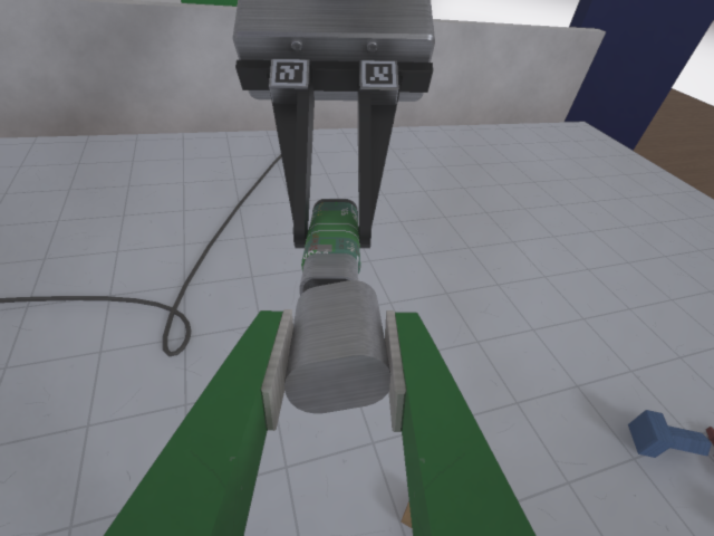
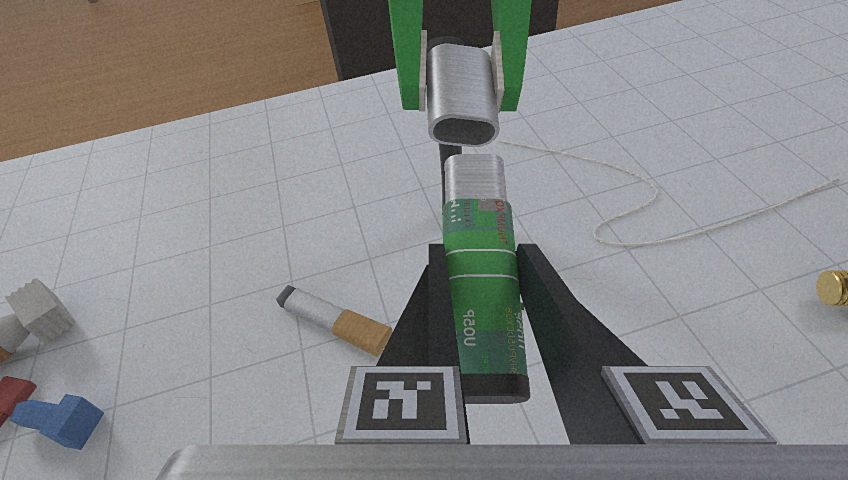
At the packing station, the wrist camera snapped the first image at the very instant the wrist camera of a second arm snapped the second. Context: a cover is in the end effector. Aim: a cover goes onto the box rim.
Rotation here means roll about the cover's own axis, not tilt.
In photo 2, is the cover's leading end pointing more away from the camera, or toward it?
Toward

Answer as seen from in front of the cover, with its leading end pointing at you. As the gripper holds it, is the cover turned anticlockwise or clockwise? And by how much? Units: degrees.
Clockwise, 11.2 degrees

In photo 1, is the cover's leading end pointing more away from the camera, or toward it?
Away
